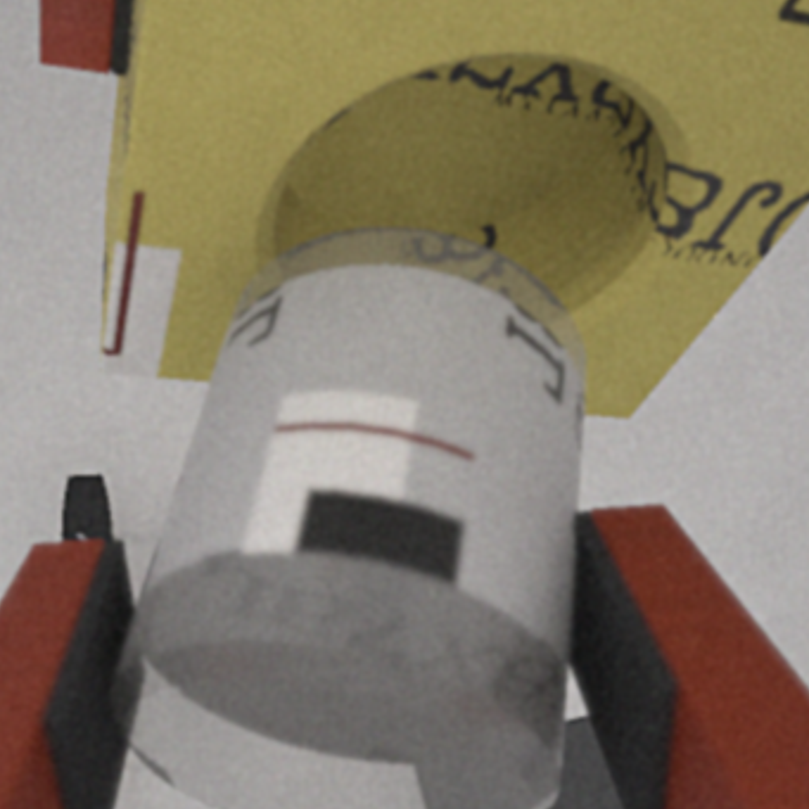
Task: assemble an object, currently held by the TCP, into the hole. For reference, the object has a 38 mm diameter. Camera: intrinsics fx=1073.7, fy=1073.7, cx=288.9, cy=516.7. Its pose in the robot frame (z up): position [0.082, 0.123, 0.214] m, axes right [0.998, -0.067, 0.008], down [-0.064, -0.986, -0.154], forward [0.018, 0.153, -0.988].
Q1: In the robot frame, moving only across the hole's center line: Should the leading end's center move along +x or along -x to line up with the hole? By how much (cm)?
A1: +x, 0.76 cm
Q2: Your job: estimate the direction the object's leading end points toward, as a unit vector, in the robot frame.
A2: [0.26, 0.87, -0.42]
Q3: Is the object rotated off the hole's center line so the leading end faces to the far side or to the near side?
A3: far side
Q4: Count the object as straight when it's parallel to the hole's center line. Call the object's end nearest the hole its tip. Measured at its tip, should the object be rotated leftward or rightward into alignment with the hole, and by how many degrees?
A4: Leftward, 14°
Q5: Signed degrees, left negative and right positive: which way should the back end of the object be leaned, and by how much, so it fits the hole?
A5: +14°
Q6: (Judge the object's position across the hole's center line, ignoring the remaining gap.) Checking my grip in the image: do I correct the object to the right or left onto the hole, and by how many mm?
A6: Right, 8.9 mm
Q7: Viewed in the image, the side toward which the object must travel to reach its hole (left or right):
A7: Right
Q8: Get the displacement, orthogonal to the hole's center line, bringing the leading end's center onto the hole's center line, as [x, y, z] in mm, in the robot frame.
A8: [7.6, 2.5, 6.4]
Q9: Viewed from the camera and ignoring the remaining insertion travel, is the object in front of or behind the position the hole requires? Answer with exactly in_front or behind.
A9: behind
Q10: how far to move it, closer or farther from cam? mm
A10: closer, 5.1 mm
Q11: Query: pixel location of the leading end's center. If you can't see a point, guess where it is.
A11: [405, 355]
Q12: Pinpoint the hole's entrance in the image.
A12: [470, 241]
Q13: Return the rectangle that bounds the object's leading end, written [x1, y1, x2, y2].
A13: [252, 230, 567, 454]
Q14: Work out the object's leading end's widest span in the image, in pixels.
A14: 317 px
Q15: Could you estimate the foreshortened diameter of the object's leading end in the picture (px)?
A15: 221 px
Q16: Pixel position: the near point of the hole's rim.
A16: [449, 79]
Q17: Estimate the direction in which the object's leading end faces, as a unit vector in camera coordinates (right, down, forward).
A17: [0.20, -0.81, 0.56]
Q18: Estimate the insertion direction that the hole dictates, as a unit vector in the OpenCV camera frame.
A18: [-0.06, -0.86, 0.50]
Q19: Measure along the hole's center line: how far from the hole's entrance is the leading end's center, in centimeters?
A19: 0.94 cm
